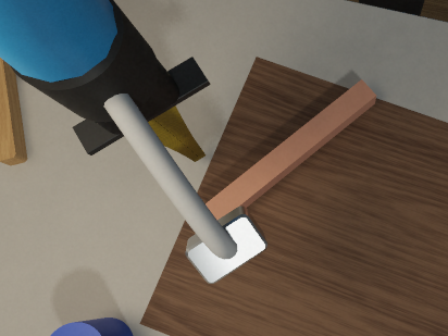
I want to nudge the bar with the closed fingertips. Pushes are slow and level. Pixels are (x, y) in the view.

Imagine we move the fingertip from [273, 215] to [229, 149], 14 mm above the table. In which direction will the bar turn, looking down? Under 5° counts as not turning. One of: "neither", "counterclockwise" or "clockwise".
clockwise
